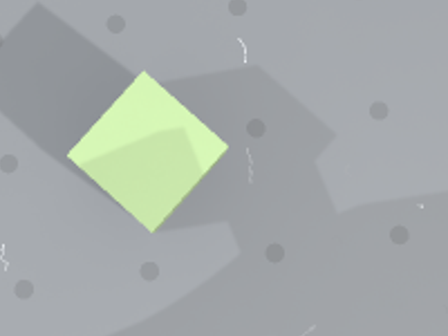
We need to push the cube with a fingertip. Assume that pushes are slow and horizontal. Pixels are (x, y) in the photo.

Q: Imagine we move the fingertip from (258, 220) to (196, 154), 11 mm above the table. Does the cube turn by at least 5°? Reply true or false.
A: true
